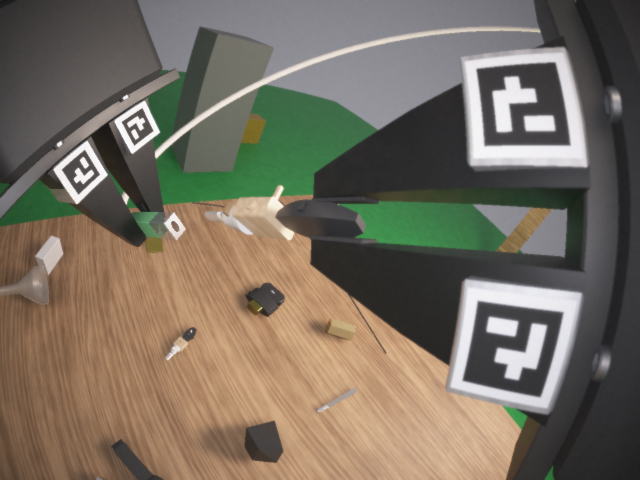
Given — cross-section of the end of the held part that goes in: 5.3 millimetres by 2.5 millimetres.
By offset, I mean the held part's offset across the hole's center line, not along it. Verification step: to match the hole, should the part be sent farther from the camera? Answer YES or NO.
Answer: NO
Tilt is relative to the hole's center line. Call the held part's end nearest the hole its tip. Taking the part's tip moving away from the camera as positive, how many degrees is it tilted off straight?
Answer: 6°
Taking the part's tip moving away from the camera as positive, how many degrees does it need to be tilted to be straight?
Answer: -6°
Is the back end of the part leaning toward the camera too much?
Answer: Yes
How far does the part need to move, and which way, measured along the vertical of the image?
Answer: 4.7 mm toward the bottom
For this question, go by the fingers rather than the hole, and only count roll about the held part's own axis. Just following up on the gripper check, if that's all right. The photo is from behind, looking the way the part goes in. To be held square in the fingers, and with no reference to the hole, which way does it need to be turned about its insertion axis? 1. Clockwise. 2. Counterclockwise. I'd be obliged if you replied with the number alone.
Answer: 2
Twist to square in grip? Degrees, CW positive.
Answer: -31°
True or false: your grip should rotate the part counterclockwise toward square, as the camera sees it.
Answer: True
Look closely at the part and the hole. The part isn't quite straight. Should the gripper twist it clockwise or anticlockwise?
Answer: clockwise
